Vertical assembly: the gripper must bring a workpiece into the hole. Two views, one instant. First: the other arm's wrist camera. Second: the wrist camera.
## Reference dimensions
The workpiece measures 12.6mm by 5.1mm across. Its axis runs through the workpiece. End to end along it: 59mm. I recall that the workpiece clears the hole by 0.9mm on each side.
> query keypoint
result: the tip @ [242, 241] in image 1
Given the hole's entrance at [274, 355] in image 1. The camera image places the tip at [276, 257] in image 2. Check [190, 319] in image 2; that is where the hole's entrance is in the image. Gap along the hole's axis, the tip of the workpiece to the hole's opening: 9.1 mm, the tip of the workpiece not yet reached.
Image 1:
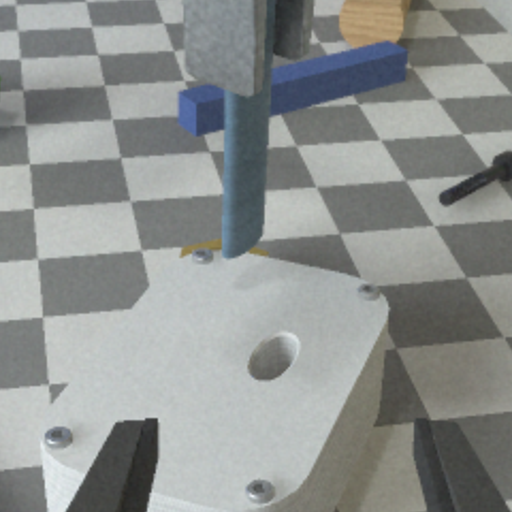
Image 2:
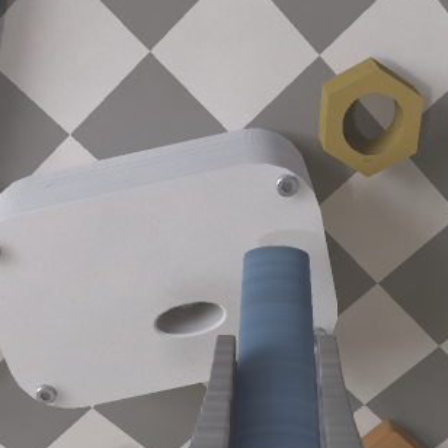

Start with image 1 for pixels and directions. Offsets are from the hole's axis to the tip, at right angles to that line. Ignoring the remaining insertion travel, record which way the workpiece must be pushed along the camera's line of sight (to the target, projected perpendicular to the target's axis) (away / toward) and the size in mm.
Toward, 23.9 mm

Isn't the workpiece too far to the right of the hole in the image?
No

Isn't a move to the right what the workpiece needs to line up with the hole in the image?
Yes

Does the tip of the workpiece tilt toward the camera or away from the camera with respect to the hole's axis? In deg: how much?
6 deg away

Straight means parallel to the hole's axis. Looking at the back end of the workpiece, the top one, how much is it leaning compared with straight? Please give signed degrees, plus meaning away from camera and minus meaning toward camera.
-6°

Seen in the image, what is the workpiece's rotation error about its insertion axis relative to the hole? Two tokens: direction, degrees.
clockwise 11

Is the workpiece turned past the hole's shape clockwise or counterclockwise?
clockwise

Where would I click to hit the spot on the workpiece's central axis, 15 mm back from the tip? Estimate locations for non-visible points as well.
[245, 175]

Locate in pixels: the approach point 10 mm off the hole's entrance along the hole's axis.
[275, 309]

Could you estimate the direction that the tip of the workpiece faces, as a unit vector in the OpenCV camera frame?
[-0.05, 0.76, 0.65]

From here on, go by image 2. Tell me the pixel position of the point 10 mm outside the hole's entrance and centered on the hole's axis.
[190, 343]

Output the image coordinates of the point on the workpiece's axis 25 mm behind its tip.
[276, 328]

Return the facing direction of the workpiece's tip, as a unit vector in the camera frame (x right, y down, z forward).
[0.00, -0.60, 0.80]

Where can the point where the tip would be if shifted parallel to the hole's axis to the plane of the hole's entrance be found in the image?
[272, 238]

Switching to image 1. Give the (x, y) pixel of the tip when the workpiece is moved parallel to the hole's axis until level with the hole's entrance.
[242, 281]

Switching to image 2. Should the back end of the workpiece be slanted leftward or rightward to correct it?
It should be slanted rightward.

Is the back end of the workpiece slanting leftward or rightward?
It slants leftward.
